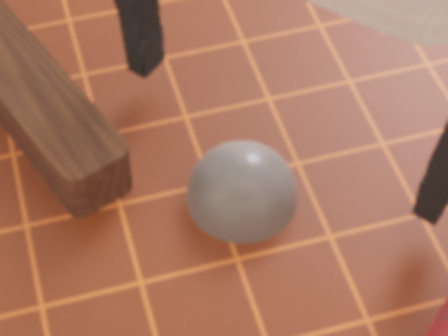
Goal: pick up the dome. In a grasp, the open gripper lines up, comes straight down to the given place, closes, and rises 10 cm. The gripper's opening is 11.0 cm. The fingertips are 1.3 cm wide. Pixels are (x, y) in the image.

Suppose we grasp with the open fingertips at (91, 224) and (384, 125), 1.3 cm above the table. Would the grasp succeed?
No.
